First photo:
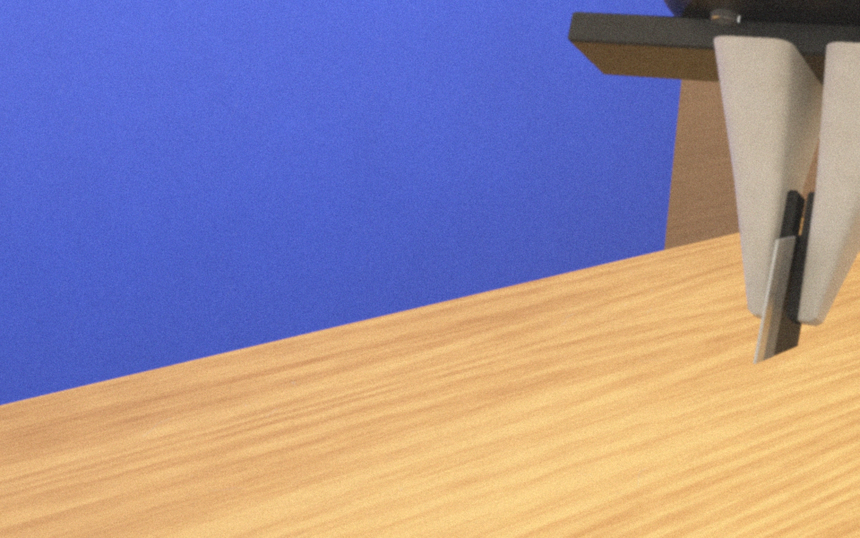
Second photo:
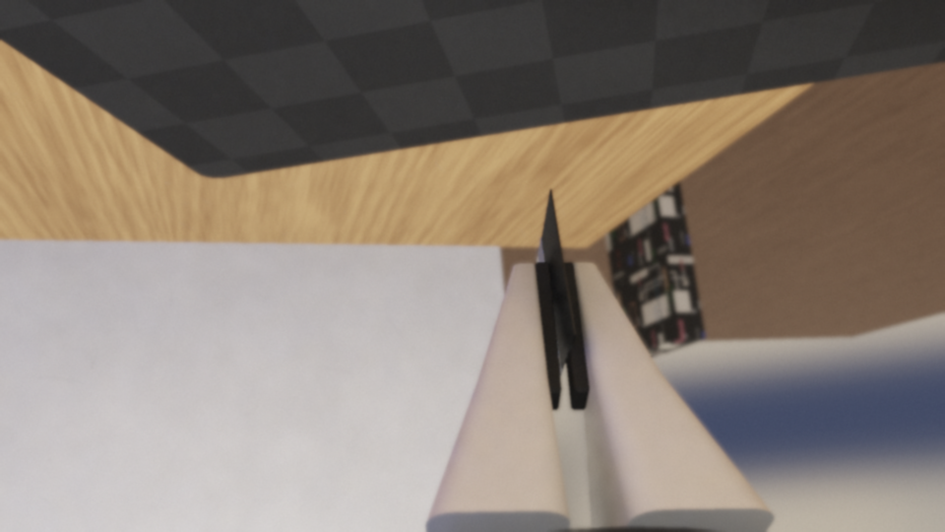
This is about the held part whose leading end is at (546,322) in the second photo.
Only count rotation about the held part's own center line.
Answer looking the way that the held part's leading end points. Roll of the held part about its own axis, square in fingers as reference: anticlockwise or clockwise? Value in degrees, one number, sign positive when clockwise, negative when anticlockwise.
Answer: -5.3
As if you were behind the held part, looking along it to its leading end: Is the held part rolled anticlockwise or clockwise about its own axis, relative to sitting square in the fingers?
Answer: anticlockwise
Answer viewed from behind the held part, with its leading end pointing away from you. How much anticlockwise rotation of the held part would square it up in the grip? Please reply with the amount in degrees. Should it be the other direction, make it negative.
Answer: -5.3
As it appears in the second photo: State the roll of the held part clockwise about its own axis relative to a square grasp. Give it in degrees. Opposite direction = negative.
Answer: -5.3
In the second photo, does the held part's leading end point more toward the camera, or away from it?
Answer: away
